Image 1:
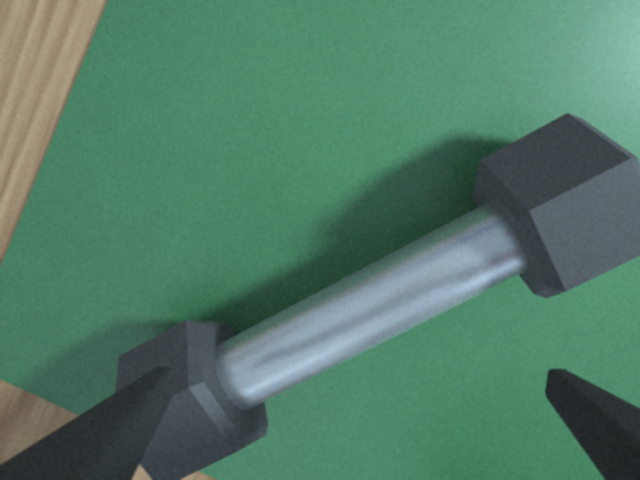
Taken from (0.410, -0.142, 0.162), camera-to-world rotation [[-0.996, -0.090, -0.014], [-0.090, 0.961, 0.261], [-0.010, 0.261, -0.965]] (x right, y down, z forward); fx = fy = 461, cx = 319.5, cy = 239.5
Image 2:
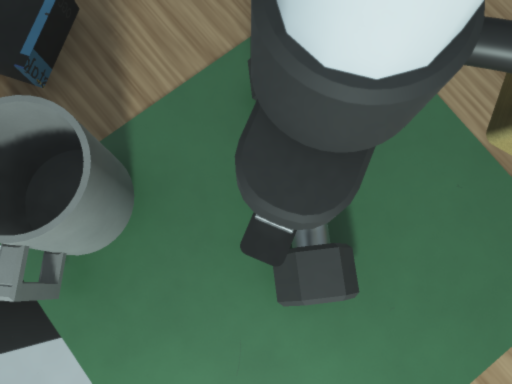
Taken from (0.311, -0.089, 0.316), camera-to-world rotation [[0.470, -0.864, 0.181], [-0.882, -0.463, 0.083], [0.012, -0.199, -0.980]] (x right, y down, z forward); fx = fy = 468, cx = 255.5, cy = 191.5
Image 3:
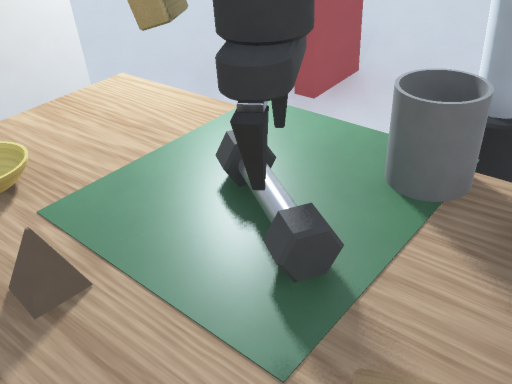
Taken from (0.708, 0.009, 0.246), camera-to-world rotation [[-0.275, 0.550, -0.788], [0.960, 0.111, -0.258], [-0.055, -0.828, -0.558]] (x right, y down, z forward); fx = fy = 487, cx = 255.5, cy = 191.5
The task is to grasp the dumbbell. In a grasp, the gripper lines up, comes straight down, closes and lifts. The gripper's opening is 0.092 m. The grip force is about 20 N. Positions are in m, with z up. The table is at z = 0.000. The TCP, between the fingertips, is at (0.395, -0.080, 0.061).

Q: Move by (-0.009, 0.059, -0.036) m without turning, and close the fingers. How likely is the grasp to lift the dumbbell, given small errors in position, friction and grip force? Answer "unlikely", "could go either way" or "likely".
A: unlikely

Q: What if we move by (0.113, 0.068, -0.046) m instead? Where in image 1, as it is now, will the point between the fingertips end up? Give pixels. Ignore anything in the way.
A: (32, 446)

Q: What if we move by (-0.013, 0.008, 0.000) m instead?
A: (405, 413)

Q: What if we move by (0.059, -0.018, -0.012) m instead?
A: (137, 273)

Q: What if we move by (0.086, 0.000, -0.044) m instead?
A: (95, 286)
